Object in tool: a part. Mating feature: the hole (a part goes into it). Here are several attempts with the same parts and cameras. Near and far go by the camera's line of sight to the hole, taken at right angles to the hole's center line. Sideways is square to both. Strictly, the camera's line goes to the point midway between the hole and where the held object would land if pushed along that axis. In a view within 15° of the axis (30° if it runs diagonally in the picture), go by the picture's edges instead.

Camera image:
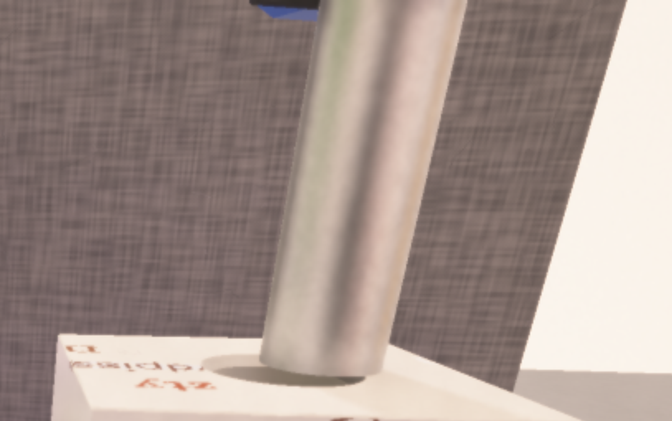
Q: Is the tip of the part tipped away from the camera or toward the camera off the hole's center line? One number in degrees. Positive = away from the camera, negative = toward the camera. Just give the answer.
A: 0

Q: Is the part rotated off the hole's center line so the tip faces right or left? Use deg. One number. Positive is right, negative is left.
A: 0

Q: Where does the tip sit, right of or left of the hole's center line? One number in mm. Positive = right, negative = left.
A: 4

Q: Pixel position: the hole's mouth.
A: [279, 369]

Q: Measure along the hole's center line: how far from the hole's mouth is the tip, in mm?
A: 0 mm

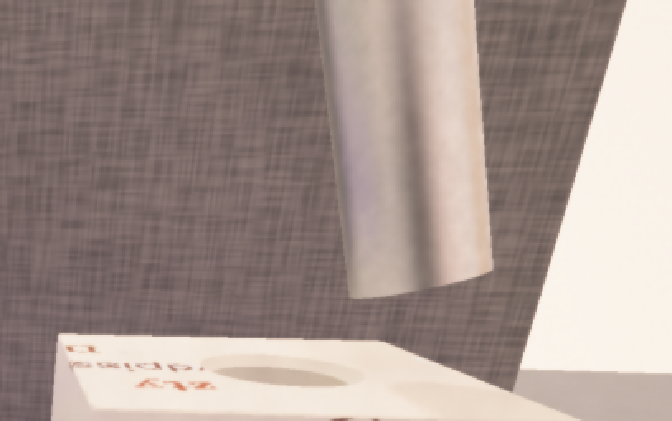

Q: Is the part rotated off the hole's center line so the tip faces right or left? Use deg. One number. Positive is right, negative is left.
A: 17

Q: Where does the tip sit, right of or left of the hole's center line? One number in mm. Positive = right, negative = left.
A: 11

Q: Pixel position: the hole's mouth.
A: [279, 369]

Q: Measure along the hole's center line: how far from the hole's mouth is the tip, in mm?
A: 9 mm

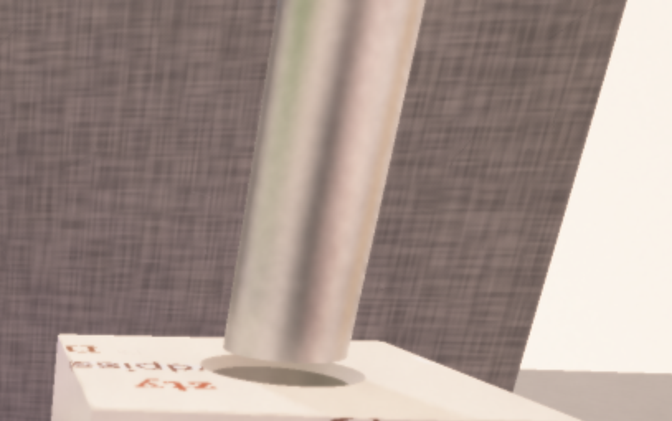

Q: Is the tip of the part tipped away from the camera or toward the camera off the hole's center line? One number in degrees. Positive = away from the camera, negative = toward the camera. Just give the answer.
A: 0

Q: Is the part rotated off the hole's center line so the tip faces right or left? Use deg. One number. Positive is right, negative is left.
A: 0

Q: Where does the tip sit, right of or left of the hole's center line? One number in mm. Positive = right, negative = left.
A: 0

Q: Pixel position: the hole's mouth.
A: [279, 369]

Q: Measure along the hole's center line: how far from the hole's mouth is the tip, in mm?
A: 2 mm

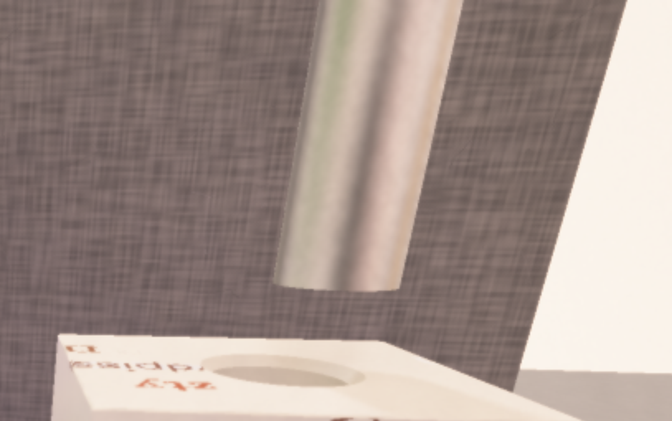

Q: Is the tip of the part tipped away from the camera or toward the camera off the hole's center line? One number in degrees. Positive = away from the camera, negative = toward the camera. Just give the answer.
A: -1

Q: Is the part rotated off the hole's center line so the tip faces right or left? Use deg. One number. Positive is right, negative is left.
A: 1

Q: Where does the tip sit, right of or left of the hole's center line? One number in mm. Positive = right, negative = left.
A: 4

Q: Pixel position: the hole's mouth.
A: [279, 369]

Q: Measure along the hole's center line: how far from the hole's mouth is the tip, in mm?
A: 8 mm

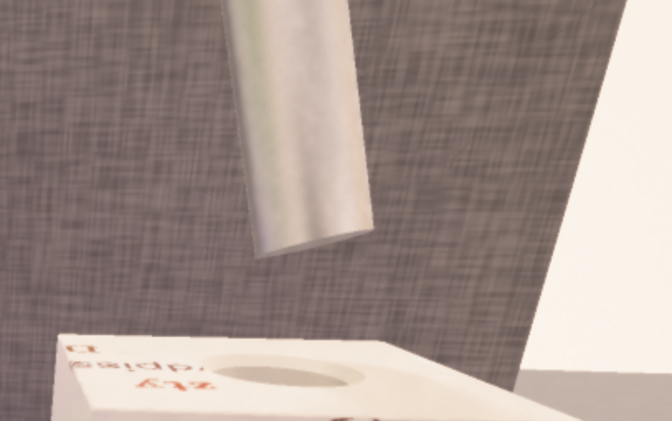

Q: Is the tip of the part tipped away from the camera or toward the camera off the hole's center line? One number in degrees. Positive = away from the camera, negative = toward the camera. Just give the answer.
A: -7

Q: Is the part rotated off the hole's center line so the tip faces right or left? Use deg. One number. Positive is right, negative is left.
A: 17

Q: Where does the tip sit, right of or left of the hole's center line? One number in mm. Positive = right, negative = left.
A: 1

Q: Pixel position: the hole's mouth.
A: [279, 369]

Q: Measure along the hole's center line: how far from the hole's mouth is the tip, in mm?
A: 12 mm

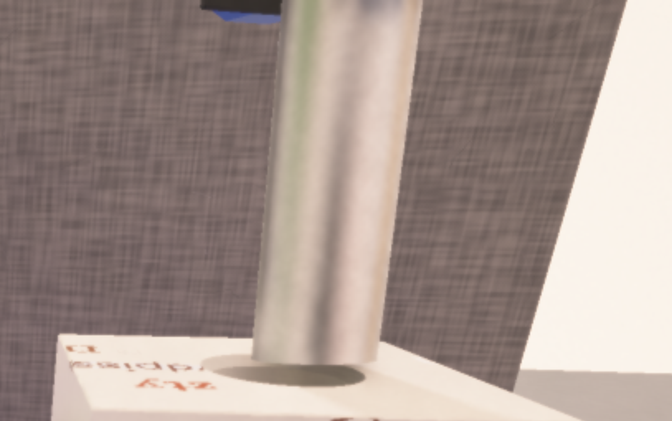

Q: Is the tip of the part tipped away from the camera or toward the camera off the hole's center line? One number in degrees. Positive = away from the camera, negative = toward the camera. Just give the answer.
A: -6

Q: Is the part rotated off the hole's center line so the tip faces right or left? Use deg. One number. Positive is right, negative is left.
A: 5

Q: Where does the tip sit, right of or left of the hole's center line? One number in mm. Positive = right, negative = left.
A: 3

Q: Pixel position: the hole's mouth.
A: [279, 369]

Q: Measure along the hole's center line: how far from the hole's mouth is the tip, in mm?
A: 1 mm

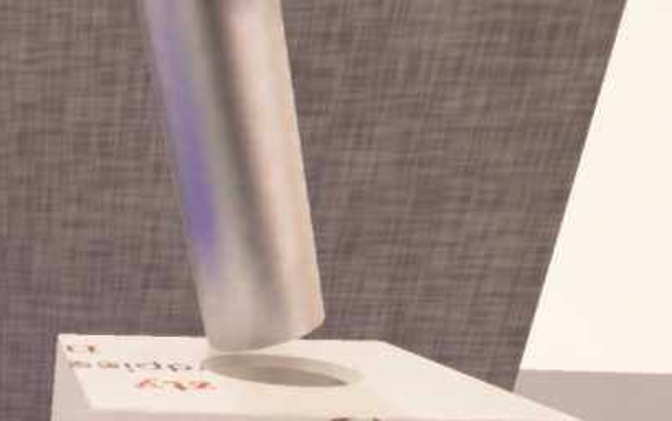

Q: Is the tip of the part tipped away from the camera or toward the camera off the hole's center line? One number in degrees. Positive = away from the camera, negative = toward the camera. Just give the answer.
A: 13

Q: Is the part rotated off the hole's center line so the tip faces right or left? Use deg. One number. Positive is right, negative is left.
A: 17

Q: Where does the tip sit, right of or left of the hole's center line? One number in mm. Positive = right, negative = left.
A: -2

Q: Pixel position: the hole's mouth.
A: [279, 369]

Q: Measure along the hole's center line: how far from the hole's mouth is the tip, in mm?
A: 3 mm

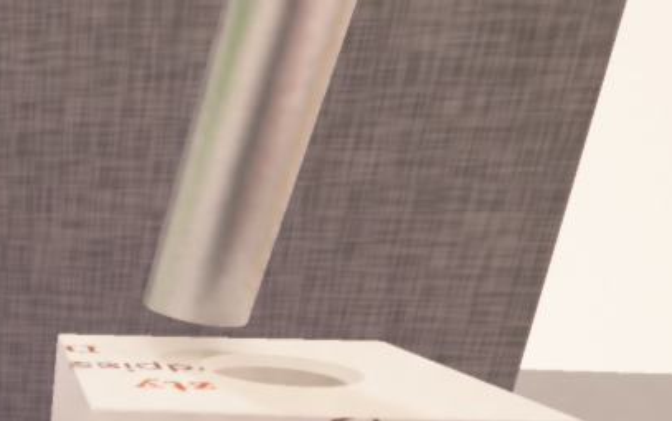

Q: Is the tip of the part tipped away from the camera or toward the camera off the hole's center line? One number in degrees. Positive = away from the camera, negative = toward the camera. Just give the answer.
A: 3

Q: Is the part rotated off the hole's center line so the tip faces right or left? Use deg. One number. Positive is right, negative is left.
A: -9

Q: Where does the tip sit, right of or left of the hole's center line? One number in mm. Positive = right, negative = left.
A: -10

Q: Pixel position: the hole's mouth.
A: [279, 369]

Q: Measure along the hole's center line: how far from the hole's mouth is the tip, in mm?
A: 4 mm
